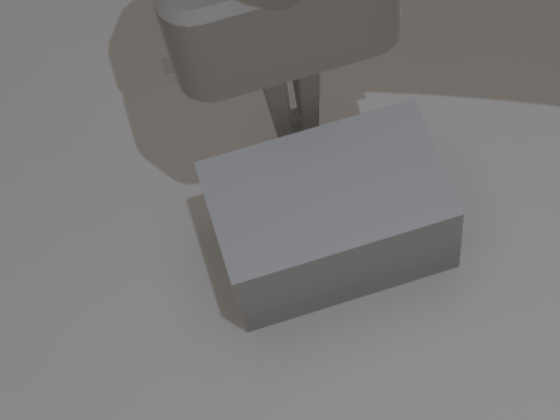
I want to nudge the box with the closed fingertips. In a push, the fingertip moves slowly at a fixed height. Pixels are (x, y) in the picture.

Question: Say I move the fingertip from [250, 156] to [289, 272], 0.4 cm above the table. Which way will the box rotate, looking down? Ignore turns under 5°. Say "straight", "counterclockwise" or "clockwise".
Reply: counterclockwise
